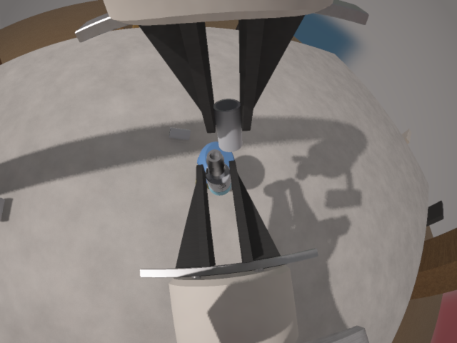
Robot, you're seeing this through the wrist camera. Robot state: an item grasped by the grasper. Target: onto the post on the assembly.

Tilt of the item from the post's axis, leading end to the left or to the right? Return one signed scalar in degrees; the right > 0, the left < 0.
1
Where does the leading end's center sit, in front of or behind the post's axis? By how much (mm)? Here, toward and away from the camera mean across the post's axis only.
Behind, 4 mm
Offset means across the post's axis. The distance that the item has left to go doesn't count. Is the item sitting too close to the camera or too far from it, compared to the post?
Too far
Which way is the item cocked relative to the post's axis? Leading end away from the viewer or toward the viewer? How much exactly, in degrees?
Toward, 16°
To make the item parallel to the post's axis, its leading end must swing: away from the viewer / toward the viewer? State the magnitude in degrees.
Away, 16°
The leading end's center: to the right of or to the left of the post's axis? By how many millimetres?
Right, 12 mm
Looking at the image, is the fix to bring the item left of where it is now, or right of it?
The fix is to bring it left.
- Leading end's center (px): (230, 144)
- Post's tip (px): (214, 155)
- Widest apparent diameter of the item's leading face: 23 px
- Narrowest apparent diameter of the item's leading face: 15 px
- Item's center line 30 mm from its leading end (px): (226, 105)
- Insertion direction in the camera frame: [0.04, 0.45, 0.89]
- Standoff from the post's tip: 4 mm
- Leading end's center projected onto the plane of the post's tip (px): (230, 148)
